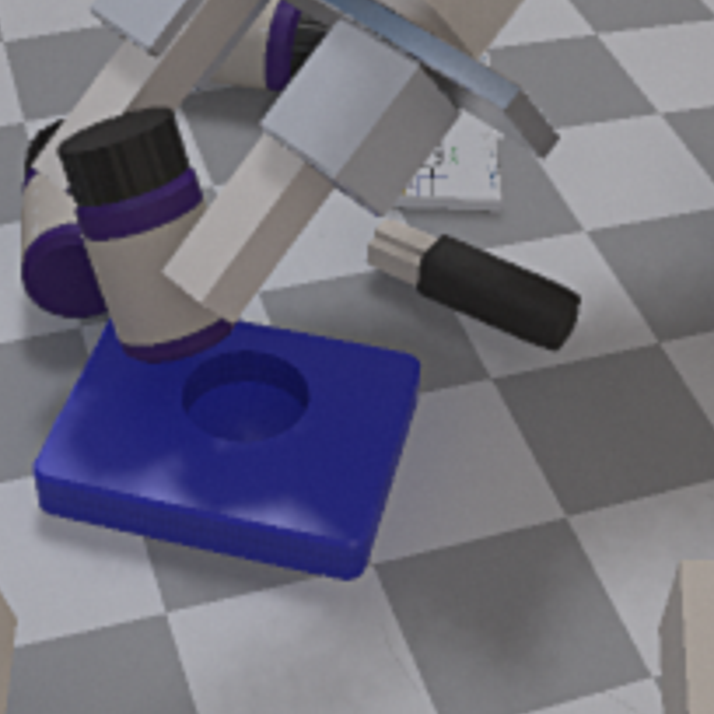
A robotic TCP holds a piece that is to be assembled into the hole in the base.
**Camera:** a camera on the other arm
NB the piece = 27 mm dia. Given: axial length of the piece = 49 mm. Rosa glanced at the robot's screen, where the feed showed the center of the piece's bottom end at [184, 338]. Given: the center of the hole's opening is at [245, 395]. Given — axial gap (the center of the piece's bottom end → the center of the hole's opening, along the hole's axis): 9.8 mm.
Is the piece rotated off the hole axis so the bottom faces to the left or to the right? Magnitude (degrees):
right, 15.1°

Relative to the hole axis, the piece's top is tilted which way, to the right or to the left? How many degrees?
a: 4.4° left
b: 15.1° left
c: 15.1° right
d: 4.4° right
b

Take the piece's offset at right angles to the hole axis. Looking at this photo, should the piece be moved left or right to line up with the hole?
It should be moved right.

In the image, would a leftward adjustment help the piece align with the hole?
No

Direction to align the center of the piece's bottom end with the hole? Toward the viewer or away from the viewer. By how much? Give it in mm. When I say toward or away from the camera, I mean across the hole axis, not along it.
toward, 8 mm

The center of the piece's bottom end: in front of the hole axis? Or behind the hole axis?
behind

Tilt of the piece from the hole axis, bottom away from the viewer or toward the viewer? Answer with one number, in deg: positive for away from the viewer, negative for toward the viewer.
-21.7
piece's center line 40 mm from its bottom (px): [127, 168]
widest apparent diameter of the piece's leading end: 105 px
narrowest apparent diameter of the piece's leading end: 36 px
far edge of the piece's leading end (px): [189, 318]
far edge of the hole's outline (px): [242, 350]
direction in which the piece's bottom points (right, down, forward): [0.25, 0.87, 0.42]
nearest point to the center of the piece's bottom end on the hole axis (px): [244, 363]
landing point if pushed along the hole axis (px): [186, 370]
